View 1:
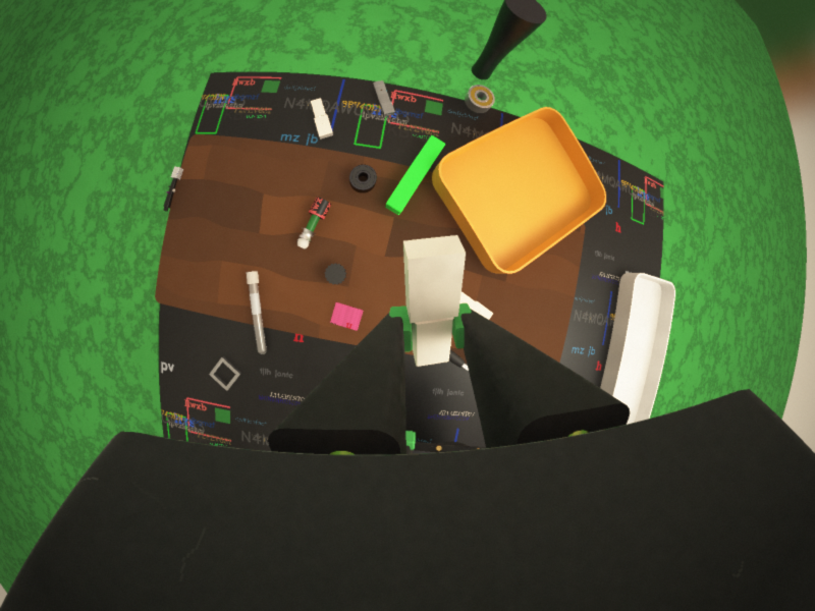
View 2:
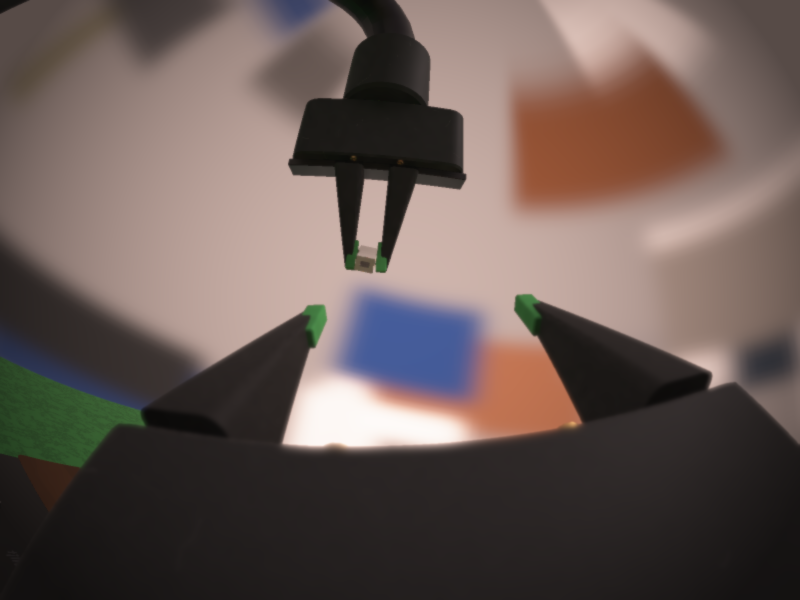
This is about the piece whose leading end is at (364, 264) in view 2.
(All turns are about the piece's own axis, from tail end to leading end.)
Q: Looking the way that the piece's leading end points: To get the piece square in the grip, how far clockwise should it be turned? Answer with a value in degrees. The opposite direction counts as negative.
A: 7
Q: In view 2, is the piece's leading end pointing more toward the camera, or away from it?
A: toward
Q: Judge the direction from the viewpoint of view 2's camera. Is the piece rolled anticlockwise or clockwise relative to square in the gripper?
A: clockwise
